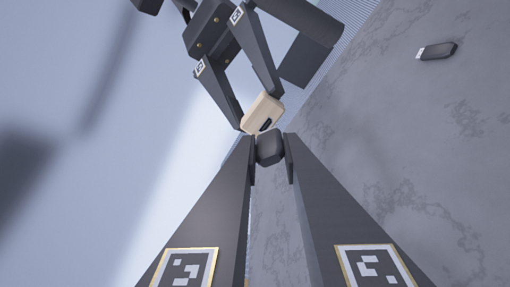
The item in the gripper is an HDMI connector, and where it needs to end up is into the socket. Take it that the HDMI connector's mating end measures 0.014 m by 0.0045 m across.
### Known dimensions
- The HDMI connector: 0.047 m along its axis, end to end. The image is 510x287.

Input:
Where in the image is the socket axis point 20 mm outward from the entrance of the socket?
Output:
(266, 134)
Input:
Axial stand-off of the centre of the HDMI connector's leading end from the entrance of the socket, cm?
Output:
1.11 cm
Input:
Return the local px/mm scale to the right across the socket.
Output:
1.2
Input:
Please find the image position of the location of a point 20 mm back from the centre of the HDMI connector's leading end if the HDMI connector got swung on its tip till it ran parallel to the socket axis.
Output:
(269, 141)
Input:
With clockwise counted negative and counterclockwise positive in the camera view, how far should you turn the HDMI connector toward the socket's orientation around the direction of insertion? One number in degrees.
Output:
+29°
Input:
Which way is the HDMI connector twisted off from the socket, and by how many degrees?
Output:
Clockwise, 29°
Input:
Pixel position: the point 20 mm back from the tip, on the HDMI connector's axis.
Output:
(269, 142)
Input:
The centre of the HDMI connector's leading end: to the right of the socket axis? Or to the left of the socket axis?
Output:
right
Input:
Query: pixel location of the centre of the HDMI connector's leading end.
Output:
(268, 131)
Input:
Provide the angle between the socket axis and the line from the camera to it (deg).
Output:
20
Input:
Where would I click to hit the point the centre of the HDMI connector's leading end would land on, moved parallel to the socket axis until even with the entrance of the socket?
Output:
(268, 126)
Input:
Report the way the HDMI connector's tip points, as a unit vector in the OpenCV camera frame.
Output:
[0.04, -0.42, 0.91]
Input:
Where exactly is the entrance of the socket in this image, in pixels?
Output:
(265, 125)
